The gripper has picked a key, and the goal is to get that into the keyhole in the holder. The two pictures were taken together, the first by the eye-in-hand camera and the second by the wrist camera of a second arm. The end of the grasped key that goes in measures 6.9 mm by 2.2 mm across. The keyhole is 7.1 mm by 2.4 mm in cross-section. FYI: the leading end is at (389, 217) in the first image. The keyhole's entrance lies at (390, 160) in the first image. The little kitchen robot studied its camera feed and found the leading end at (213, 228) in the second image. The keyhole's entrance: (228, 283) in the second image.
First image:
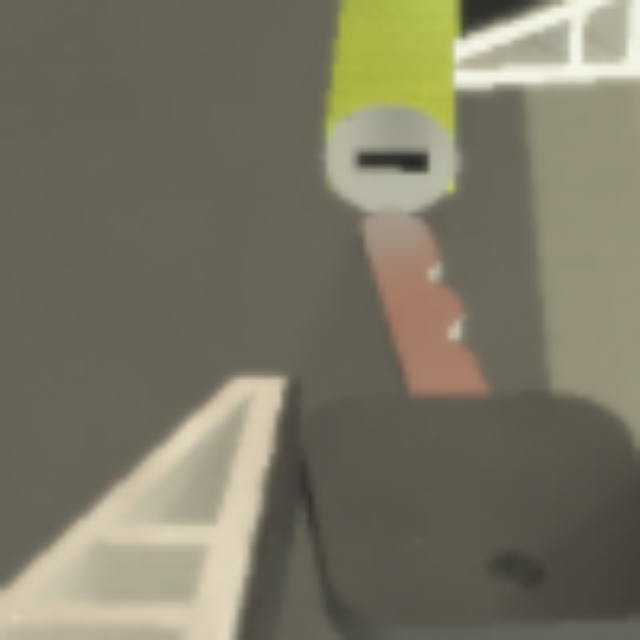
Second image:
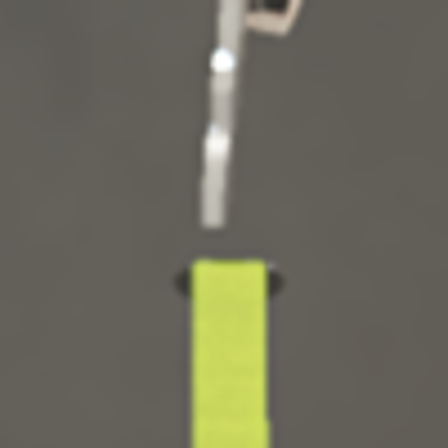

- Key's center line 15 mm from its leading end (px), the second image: (225, 104)
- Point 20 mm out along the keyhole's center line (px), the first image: (382, 288)
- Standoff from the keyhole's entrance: 7.0 mm
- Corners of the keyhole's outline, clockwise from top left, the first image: (353, 149), (427, 150), (427, 171), (354, 170)

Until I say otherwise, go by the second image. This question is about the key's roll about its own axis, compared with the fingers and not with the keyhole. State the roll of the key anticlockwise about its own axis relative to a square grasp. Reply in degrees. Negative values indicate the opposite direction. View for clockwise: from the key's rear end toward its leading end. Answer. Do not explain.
-6.8

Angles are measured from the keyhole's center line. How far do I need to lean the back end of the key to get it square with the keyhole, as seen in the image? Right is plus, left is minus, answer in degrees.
-5.3°

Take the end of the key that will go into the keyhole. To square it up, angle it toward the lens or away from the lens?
Toward the lens

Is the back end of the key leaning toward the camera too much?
Yes
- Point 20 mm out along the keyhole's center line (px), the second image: (228, 131)
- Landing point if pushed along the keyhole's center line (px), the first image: (392, 175)
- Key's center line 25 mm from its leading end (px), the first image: (440, 370)
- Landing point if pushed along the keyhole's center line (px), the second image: (213, 283)

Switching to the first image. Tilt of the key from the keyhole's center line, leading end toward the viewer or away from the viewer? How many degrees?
6.1° away

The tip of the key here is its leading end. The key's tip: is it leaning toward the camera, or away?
away

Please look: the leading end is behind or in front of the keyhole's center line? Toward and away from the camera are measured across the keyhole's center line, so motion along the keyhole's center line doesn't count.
Behind
